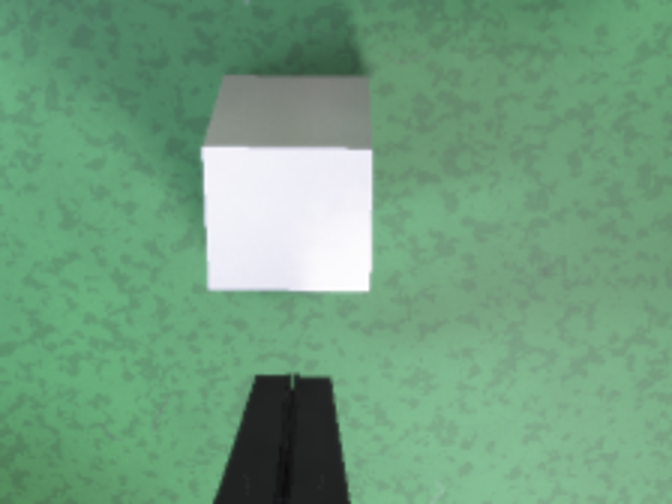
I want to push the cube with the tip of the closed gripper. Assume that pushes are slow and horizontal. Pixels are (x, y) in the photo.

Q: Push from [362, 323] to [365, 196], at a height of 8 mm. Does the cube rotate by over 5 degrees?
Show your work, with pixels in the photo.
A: In the photo, it goes mostly up.
The center of mass is at [292, 178]. Projected to the push's height, it's at [294, 165].
The push's line passes right of the center of mass.
Pushing up, right of the center of mass, turns it counterclockwise.
Answer: Yes.
